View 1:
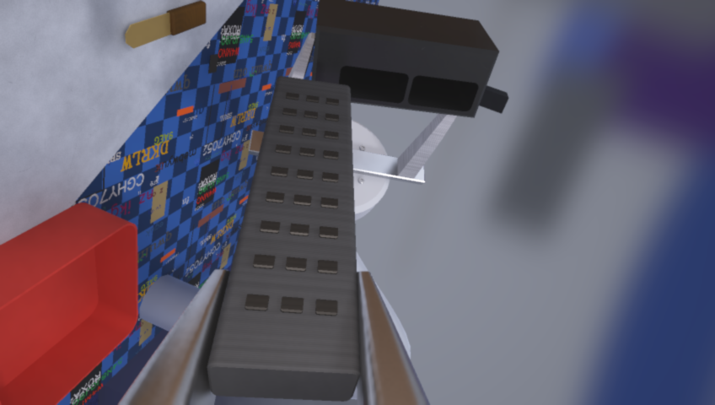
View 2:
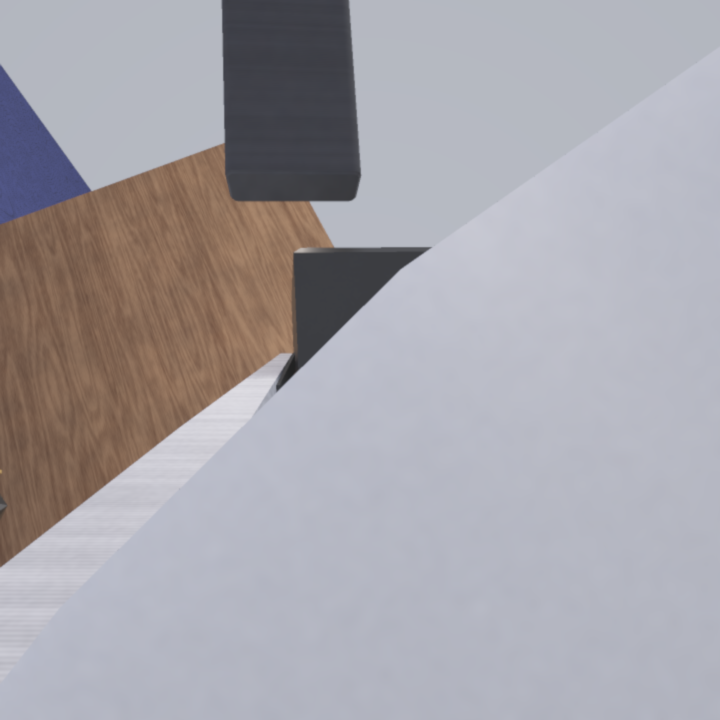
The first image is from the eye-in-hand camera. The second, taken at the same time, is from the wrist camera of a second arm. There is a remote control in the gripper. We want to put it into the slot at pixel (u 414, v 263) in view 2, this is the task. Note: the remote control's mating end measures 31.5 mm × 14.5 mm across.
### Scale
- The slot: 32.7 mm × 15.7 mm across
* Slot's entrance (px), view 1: [372, 85]
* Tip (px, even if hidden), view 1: [312, 95]
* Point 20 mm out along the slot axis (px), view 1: [375, 106]
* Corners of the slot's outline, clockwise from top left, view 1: [341, 65], [410, 74], [402, 103], [337, 95]
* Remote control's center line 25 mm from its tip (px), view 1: [309, 126]
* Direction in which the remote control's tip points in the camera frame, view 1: [-0.03, -0.67, 0.74]
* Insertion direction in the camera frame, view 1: [-0.03, -0.67, 0.74]
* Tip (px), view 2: [294, 188]
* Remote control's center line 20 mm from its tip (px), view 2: [291, 113]
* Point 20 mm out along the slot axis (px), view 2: [408, 186]
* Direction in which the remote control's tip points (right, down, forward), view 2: [0.06, 0.98, -0.17]
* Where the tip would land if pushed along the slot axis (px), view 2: [297, 266]
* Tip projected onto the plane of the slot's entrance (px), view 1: [314, 74]

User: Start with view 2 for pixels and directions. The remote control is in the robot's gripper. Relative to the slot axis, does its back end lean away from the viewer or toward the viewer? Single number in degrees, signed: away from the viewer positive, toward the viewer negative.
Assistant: 0

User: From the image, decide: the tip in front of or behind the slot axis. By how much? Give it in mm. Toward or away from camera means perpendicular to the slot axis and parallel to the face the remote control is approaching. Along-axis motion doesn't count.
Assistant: 3 mm in front

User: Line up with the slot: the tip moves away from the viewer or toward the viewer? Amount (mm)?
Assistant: 3 mm away

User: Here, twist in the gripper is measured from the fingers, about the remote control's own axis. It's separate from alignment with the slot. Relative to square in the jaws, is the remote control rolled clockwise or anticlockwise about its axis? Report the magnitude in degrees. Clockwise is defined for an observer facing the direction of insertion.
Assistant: 6° clockwise

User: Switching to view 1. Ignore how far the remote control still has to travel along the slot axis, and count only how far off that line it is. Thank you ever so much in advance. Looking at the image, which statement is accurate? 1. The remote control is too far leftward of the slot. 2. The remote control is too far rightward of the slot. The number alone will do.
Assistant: 1

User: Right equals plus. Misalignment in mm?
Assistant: -27 mm
